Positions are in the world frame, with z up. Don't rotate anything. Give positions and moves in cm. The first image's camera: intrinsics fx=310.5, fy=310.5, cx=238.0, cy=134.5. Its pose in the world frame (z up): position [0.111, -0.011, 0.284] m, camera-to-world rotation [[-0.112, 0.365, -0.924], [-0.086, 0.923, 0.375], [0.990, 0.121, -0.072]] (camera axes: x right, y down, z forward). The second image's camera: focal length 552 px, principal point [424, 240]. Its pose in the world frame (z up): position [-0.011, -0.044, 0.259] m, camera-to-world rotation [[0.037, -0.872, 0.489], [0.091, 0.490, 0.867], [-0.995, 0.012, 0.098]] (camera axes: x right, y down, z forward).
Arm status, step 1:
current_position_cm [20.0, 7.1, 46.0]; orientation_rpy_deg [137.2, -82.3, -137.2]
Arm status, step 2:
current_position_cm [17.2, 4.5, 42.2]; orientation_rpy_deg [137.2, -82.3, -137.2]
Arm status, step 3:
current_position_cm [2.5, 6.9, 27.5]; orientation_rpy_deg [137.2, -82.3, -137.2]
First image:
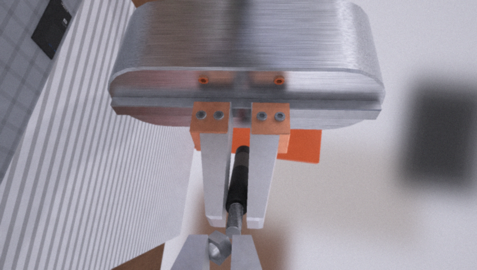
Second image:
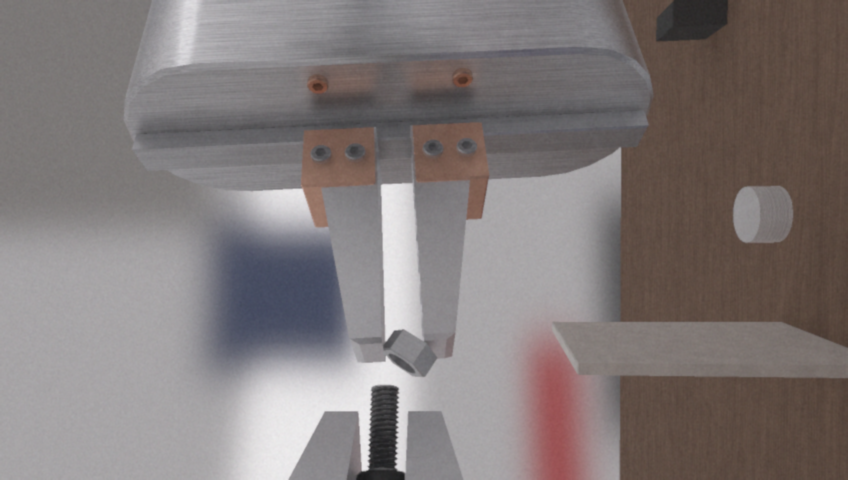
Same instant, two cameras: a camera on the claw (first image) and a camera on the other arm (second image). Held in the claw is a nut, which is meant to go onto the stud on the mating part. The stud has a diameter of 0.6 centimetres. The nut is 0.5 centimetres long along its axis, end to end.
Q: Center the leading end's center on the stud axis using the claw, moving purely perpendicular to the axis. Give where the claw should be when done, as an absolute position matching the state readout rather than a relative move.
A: [2.5, 6.8, 27.8]
